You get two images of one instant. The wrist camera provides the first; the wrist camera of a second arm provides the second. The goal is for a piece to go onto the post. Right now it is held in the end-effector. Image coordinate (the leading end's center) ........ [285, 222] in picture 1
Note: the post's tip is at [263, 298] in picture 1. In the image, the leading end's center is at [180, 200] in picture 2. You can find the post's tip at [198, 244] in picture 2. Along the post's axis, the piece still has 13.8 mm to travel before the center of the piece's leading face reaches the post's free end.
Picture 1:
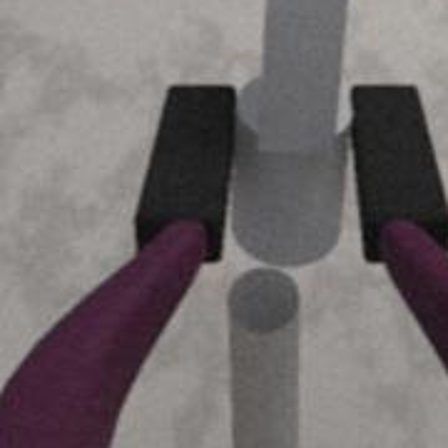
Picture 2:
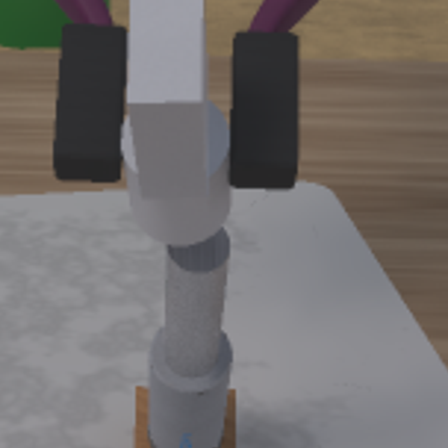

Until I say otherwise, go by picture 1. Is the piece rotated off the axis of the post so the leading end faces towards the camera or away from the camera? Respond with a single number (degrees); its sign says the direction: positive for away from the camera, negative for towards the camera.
-3

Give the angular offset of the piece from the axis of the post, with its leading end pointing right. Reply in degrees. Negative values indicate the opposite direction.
-4

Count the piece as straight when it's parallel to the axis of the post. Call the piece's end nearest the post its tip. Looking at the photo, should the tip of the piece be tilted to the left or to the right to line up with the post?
To the right.

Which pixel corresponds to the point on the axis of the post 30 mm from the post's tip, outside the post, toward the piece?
[261, 126]

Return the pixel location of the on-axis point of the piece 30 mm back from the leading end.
[299, 30]

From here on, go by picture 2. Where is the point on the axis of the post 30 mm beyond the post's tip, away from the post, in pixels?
[205, 143]

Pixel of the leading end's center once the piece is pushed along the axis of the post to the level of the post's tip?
[179, 244]

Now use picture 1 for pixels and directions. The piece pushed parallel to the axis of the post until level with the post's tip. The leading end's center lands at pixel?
[285, 298]

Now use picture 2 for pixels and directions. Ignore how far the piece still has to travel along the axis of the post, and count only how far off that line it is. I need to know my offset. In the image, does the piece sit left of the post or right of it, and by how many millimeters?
Left of it, 3.3 mm

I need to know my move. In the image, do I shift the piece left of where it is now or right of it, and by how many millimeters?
Right of it, 3.3 mm
